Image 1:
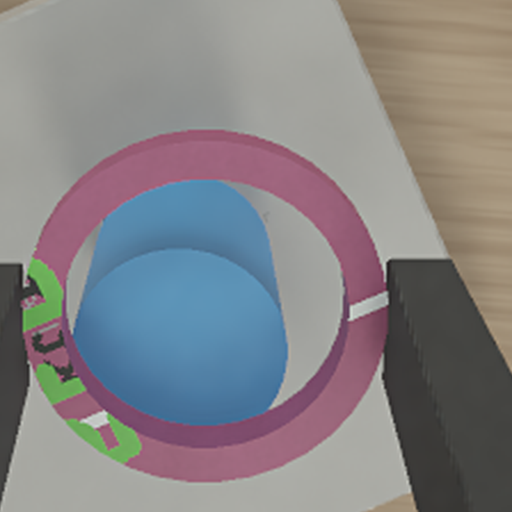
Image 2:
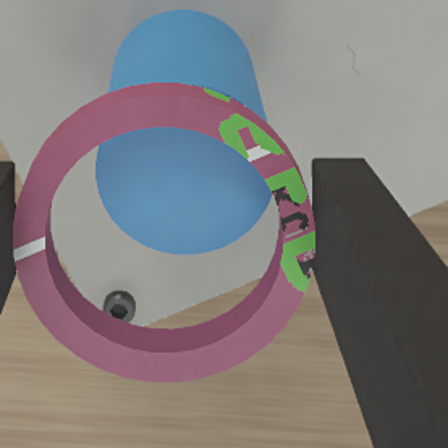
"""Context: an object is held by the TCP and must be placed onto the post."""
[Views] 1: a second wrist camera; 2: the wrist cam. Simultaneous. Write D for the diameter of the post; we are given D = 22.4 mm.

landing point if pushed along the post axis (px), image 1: (204, 295)
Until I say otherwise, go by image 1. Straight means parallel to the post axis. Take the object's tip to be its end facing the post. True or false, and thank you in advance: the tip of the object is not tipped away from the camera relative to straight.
True
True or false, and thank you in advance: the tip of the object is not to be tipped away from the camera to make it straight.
False
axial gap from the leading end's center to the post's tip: 0.9 mm
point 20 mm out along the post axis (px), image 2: (189, 270)
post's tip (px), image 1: (179, 352)
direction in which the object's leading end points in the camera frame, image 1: [-0.01, -0.20, 0.98]
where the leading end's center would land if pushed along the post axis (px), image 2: (164, 218)
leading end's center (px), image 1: (204, 298)
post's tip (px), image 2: (185, 171)
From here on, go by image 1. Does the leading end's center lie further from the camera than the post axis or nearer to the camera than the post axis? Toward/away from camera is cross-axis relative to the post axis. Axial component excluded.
nearer
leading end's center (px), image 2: (164, 221)
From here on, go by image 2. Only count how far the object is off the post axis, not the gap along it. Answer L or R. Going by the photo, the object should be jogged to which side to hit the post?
R
